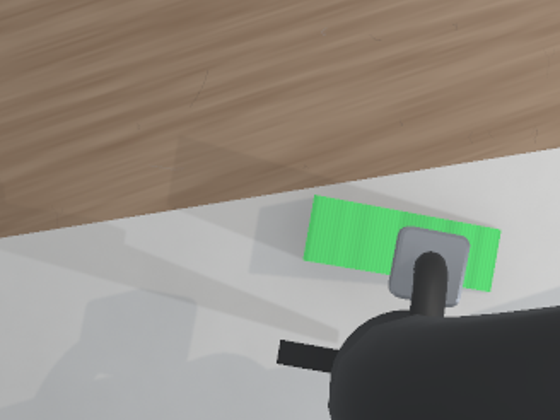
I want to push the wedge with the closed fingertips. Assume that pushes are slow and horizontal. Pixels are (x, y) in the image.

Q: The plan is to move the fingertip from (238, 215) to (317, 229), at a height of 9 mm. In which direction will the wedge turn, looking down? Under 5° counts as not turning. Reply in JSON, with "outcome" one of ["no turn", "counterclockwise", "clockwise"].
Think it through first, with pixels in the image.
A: In the image, it goes mostly right.
The center of mass is at (377, 239).
The push's line passes through the center of mass.
Pushing right, through the center of mass, slides it with almost no turn.
Answer: {"outcome": "no turn"}
